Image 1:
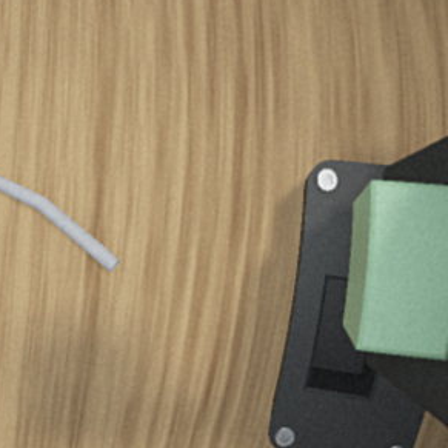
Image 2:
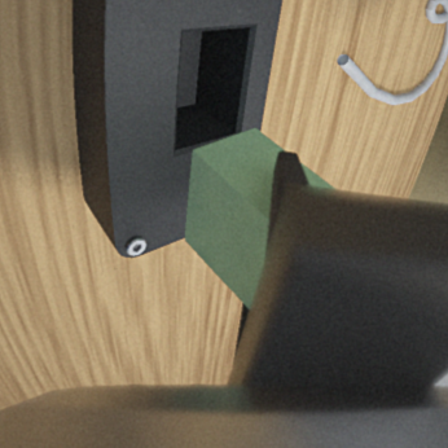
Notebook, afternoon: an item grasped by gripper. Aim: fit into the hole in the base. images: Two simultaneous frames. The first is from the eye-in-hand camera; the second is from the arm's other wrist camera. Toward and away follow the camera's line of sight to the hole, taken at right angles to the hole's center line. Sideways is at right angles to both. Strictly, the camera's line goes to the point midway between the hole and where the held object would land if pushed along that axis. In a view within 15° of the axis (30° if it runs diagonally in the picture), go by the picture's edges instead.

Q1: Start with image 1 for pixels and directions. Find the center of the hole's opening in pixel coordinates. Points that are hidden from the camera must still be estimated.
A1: (351, 340)
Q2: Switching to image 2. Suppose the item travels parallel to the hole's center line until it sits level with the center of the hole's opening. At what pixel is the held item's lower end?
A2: (195, 165)
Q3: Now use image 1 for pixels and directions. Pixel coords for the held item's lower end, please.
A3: (383, 266)
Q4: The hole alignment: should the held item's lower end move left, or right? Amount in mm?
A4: left, 5.0 mm
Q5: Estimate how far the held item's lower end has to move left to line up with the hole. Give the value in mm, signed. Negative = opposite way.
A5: 5.0
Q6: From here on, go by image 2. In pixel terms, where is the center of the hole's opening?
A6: (214, 90)
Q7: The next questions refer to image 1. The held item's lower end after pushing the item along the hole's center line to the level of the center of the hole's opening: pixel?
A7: (377, 262)
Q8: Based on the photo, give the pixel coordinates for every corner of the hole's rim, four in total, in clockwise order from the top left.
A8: (328, 279), (393, 287), (370, 398), (307, 388)
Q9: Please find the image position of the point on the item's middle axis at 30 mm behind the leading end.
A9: (406, 268)
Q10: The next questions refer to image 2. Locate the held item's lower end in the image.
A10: (216, 184)
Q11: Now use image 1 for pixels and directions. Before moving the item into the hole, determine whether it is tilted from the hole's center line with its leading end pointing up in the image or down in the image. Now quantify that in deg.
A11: down, 5°
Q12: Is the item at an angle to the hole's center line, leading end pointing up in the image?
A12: no
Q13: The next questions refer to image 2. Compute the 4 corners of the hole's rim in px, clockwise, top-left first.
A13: (185, 34), (253, 28), (238, 135), (177, 152)
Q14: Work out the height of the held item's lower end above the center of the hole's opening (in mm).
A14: 9.4 mm
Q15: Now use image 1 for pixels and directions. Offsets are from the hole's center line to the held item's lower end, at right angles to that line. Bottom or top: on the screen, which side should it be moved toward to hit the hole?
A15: bottom
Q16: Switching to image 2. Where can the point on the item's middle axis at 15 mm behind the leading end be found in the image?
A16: (256, 222)
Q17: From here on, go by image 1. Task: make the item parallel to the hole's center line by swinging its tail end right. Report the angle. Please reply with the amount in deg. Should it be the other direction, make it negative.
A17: 3
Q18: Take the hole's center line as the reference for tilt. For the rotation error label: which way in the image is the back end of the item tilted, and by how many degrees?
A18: Left, 3°
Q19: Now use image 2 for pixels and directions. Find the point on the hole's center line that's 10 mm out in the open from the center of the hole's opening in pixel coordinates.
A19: (239, 107)
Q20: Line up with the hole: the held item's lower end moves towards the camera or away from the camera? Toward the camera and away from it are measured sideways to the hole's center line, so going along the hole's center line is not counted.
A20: towards
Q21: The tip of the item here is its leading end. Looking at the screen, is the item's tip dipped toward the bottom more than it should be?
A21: No
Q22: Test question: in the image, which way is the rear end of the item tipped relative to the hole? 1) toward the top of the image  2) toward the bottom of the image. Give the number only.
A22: 2
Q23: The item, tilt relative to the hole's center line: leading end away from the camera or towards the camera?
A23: towards
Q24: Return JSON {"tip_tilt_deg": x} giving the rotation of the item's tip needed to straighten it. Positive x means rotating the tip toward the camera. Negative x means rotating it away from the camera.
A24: {"tip_tilt_deg": -6}
